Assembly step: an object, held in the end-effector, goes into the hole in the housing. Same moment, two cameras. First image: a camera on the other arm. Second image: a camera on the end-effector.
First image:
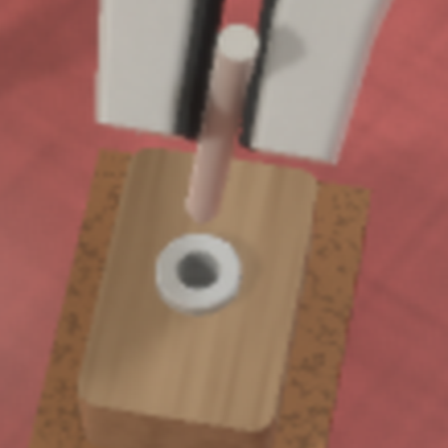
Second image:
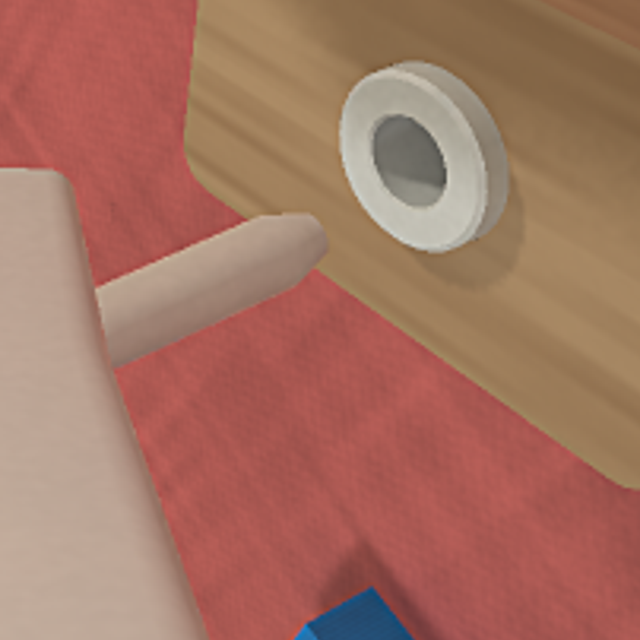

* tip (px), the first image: (201, 214)
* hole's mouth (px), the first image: (198, 269)
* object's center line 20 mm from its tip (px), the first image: (216, 145)
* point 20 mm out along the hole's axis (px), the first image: (197, 191)
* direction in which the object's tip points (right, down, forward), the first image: [-0.08, 0.25, 0.97]
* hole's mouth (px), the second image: (405, 163)
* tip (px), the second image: (313, 235)
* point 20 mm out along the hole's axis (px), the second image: (165, 263)
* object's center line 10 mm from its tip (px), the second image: (176, 296)
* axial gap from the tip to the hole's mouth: 10.5 mm
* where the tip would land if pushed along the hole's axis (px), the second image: (435, 182)
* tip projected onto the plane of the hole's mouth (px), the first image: (202, 254)
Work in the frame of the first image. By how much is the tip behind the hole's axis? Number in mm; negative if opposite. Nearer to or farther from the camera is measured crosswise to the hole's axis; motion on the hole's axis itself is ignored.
+2.4
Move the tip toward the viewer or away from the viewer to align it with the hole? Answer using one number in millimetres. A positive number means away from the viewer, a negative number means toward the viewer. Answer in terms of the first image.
-2.4
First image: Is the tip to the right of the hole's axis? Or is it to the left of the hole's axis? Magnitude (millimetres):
0.6 mm right
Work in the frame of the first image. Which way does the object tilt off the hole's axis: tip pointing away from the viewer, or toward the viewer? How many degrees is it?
7 degrees away
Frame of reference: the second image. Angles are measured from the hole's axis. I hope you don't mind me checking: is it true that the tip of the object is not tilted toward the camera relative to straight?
No
